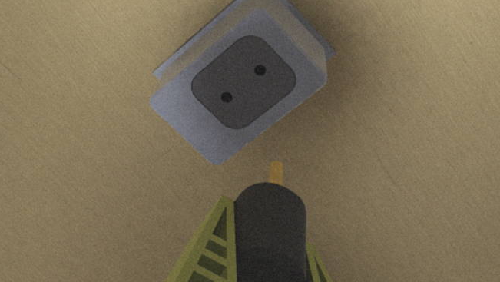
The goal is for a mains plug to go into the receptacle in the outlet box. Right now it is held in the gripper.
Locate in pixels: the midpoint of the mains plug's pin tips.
(259, 186)
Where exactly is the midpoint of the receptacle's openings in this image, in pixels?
(243, 83)
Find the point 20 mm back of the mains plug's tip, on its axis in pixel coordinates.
(254, 231)
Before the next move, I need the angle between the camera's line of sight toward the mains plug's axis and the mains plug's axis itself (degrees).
38 deg
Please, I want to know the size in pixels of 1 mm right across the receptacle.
2.4
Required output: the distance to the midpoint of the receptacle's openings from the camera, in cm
25.3 cm
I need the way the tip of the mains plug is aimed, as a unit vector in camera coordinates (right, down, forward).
[0.08, -0.44, 0.89]
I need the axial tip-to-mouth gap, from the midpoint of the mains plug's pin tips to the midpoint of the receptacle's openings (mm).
71.0 mm
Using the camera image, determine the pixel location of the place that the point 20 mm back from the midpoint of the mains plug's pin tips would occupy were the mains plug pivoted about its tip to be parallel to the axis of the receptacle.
(255, 228)
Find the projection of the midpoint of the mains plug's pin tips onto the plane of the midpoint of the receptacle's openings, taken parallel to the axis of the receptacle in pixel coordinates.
(269, 86)
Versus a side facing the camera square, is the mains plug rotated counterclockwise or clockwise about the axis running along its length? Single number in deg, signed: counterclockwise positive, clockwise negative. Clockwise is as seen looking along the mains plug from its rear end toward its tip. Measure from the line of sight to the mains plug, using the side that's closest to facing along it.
-27
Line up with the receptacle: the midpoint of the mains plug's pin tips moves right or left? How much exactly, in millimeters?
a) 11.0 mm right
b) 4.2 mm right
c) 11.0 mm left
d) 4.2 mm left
c
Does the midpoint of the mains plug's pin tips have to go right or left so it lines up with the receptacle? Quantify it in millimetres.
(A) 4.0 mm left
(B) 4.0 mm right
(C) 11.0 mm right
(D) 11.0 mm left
D
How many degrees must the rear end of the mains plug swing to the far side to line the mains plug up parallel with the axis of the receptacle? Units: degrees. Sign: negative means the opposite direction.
-3
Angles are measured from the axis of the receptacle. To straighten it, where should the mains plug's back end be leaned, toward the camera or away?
It should be leaned toward the camera.
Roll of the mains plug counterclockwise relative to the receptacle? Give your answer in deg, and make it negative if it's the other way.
15
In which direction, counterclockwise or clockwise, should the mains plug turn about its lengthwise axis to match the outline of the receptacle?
clockwise
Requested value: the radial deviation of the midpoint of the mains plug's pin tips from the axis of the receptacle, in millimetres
11.1 mm
